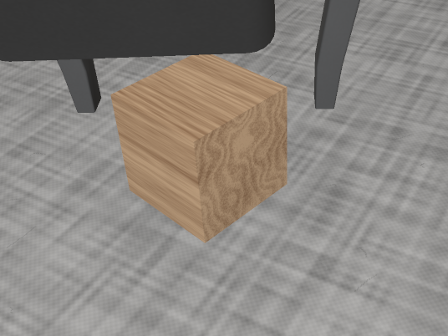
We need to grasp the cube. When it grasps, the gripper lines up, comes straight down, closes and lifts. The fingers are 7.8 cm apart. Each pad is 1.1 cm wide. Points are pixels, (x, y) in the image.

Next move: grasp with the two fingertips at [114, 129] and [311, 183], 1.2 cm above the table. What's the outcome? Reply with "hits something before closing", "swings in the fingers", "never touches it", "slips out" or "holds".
holds
